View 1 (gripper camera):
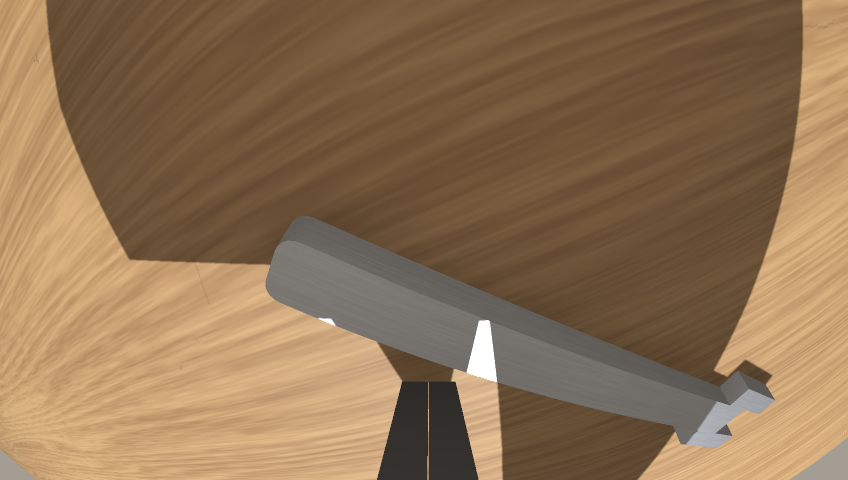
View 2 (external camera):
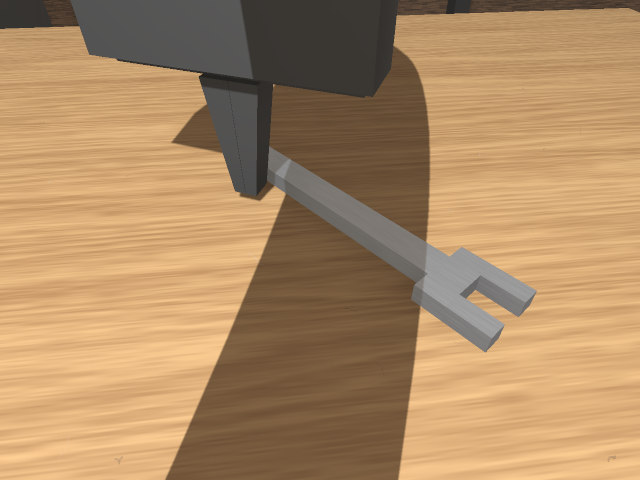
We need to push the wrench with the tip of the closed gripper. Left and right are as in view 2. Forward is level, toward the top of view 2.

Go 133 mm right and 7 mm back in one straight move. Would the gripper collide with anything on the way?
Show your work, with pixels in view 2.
Path of the gripper's tip: [251, 188] to [478, 195]
Height above the table: 6 mm to 6 mm
After 12 mm, a finger hits the wrench at [286, 180].
Answer: Yes.
